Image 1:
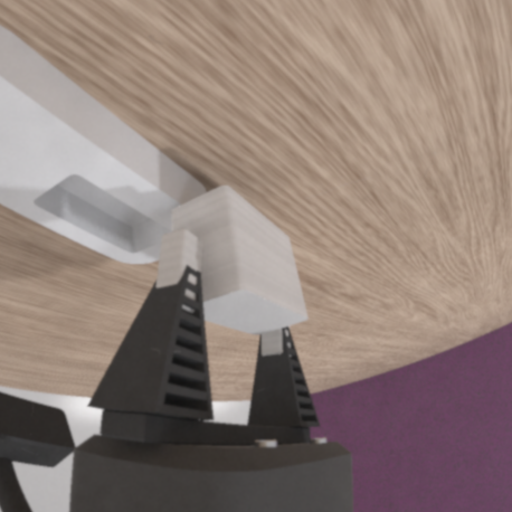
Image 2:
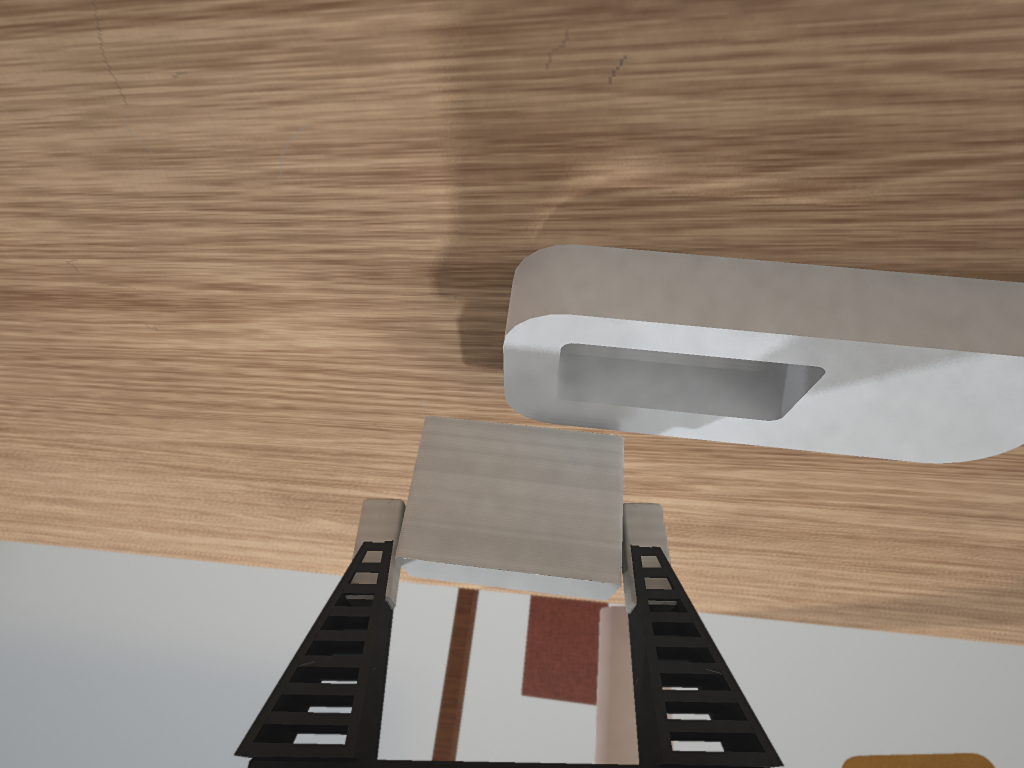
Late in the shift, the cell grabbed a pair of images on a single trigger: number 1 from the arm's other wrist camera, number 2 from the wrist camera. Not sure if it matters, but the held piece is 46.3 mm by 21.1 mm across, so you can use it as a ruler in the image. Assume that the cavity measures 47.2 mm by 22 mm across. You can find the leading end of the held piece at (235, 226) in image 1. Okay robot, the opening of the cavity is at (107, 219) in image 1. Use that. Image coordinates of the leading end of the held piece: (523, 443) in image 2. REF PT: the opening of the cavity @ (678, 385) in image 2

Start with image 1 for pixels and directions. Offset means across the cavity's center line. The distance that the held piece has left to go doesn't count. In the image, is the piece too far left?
No

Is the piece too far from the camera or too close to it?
Too far from the camera, by 5.3 mm.

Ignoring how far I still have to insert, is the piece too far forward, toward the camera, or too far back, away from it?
It's too far back.

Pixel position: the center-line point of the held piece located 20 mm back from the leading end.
(245, 280)

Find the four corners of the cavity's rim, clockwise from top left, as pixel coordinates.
(30, 202), (74, 172), (178, 234), (133, 254)

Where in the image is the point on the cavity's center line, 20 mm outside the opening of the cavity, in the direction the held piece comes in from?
(106, 276)

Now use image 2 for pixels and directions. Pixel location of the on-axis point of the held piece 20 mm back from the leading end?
(513, 524)

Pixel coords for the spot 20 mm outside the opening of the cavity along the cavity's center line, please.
(681, 482)

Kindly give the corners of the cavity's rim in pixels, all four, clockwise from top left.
(561, 341), (830, 367), (778, 421), (553, 399)

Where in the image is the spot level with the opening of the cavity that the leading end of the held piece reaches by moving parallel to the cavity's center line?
(524, 434)

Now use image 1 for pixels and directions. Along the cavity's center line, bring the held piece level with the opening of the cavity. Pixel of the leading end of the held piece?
(234, 220)
